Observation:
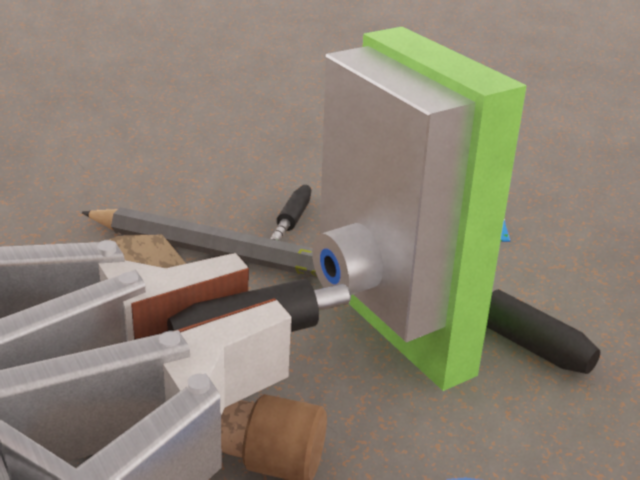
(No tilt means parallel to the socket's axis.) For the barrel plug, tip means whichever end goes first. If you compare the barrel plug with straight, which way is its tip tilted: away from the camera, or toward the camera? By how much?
Toward the camera, 6 degrees
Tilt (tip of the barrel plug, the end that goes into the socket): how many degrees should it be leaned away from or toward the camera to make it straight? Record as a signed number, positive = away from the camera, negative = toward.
6°
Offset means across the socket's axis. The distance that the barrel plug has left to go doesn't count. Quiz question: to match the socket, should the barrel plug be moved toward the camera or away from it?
Away from it
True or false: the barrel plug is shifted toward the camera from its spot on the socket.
True
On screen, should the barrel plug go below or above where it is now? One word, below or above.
above
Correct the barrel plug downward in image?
No
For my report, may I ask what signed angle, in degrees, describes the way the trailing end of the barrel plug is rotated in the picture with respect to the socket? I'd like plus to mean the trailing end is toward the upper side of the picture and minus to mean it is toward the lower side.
+6°
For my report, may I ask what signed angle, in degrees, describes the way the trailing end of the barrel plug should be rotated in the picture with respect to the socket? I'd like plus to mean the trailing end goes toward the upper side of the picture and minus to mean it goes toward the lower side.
-6°
